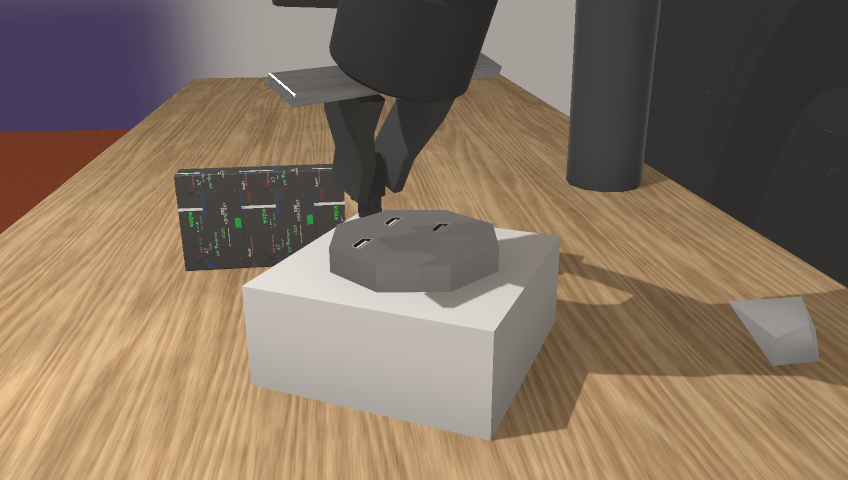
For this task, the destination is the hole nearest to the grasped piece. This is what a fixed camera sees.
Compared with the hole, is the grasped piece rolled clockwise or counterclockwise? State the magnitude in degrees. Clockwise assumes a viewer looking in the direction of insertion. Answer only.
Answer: 22° clockwise

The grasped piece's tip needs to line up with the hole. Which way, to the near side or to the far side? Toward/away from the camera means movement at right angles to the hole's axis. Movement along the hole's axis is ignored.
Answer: far side

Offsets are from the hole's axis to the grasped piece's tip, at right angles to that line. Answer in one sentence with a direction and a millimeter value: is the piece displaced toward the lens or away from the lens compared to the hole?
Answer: It is displaced 2.7 mm toward the lens.

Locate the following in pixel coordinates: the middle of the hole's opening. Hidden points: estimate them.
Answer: (361, 242)

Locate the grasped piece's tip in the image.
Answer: (369, 214)

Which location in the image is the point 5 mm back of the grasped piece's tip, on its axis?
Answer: (368, 204)

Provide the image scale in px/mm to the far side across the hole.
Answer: 0.6

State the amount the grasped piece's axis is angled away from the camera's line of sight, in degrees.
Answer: 72

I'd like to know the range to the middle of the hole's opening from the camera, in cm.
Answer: 39.6 cm

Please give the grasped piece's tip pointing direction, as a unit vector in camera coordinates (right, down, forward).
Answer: [0.01, 0.94, 0.33]

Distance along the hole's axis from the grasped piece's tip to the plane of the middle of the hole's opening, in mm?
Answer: 17.1 mm

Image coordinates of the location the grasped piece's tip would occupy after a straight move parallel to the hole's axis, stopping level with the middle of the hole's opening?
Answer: (370, 244)

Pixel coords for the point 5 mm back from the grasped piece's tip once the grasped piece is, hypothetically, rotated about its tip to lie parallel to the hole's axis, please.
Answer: (368, 204)

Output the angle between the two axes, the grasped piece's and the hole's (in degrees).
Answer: 1
